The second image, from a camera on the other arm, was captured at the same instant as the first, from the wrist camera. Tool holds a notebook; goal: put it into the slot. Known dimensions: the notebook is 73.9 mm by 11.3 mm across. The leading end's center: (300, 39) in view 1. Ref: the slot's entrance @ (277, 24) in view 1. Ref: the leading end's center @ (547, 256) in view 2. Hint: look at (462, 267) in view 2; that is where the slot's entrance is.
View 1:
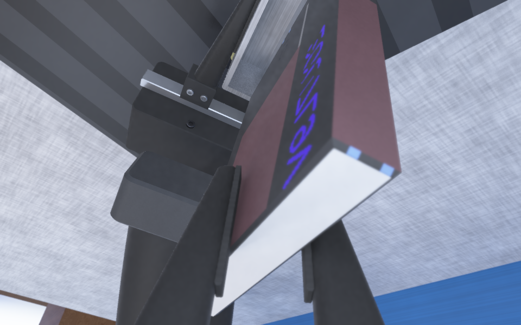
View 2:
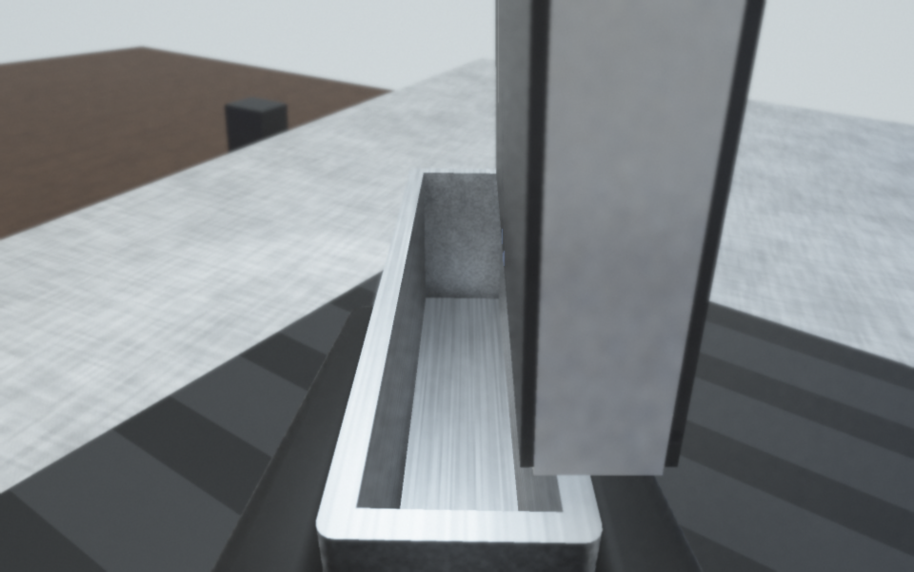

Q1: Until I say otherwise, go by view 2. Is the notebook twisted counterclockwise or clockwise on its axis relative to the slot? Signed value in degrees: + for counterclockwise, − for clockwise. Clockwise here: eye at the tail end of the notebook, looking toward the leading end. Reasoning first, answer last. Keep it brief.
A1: Across its leading end, its midline runs from (508, 257) to (586, 256)
Matched to the slot, that would run from (508, 257) to (586, 255)
So it's rolled about 1° clockwise
Answer: -1
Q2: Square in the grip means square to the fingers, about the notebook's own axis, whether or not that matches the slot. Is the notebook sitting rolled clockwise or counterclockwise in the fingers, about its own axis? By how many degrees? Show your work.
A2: Across its leading end, its midline runs from (508, 257) to (586, 256)
Square in the fingers, that would run from (512, 264) to (580, 249)
So it's rolled about 25° clockwise
Answer: Clockwise, 25°
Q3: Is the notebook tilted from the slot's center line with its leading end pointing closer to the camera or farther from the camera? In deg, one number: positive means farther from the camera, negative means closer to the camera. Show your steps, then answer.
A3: Leading end at (547, 256)
20 mm back along its center line: (554, 94)
If it were straight, that would be at (561, 94)
The difference has a component of 0.1 px farther from the camera
At about 1.86 px/mm, that's 0.1 / 1.86 = 0.1 mm
Its tail end leans asin(0.1 / 20) = 0° that way
Answer: 0
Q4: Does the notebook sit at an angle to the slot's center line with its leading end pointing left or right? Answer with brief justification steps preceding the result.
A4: Leading end at (547, 256)
20 mm back along its center line: (554, 94)
If it were straight, that would be at (561, 94)
The difference has a component of 7.6 px left
At about 9.06 px/mm, that's 7.6 / 9.06 = 0.8 mm
Its tail end leans asin(0.8 / 20) = 2° that way, so its leading end points right
Answer: Right
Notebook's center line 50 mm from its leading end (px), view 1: (284, 112)
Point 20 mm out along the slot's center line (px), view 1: (271, 49)
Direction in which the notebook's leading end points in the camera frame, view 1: [0.18, -0.70, 0.69]
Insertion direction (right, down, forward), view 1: [0.14, -0.72, 0.68]
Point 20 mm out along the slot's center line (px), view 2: (464, 110)
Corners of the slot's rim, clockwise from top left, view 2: (423, 172), (504, 173), (563, 512), (355, 508)
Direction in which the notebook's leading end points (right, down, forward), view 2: [0.03, 0.88, 0.47]
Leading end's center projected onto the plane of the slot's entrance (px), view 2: (546, 269)
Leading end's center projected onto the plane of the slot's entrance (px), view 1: (300, 37)
